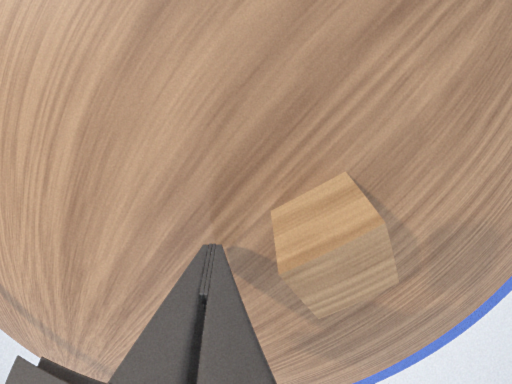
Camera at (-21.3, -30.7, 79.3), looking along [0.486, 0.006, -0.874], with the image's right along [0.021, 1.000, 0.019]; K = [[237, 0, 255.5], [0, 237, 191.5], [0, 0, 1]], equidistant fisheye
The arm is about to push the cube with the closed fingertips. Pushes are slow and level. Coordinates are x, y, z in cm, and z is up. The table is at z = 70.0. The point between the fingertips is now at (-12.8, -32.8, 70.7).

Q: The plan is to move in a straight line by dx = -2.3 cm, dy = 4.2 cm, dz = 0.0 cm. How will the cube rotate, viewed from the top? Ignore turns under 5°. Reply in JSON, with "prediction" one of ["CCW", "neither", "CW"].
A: {"prediction": "CW"}

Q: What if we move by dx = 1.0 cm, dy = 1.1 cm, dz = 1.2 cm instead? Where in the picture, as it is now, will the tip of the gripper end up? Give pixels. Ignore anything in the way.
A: (236, 286)

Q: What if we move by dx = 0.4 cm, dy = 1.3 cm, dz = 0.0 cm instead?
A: (239, 261)

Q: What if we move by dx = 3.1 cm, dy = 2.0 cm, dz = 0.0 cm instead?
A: (255, 292)
